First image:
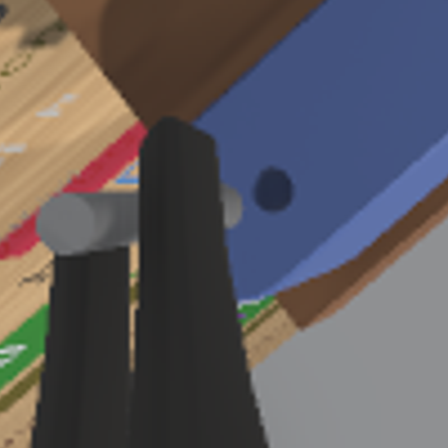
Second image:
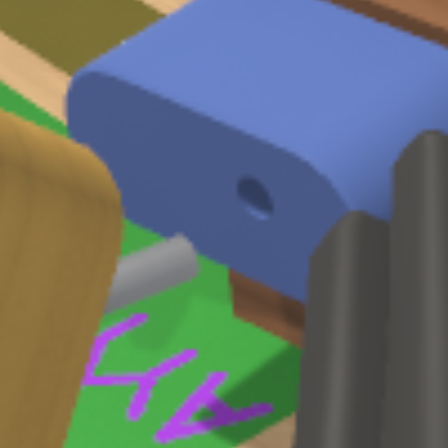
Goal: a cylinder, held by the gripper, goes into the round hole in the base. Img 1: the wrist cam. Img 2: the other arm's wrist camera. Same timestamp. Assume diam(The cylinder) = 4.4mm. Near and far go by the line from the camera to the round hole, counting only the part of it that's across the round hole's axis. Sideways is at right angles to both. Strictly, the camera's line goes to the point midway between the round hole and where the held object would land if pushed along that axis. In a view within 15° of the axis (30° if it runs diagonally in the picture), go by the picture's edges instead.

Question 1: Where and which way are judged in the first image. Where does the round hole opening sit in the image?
(272, 189)
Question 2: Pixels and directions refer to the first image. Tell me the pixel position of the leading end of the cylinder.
(221, 206)
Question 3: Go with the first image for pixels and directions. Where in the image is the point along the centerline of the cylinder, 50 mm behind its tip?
(89, 221)
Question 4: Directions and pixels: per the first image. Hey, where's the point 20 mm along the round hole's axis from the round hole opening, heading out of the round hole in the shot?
(190, 214)
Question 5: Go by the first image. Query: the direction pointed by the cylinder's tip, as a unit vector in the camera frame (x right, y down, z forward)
[0.22, 0.12, 0.97]
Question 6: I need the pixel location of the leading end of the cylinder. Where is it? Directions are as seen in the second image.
(186, 256)
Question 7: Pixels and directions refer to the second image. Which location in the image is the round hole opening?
(254, 197)
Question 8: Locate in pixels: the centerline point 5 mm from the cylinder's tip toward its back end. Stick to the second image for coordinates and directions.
(141, 274)
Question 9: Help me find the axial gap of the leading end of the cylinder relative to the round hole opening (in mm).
10.7 mm
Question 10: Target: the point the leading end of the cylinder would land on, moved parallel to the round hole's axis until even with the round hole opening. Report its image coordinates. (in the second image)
(262, 203)
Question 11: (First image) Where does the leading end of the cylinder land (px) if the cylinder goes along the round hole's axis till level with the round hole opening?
(263, 194)
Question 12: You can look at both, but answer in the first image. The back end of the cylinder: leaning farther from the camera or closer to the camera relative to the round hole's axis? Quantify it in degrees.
closer, 14 deg
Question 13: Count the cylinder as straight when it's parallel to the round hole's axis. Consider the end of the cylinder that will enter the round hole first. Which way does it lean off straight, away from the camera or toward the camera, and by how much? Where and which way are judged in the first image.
Away from the camera, 14°
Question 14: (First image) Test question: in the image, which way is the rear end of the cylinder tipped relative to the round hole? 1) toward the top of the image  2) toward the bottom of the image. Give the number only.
1
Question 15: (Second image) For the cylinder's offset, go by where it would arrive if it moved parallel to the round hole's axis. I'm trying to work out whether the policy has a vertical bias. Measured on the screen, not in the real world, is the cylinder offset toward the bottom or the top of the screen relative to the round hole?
Bottom
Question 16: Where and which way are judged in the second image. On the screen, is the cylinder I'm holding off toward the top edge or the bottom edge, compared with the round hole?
bottom
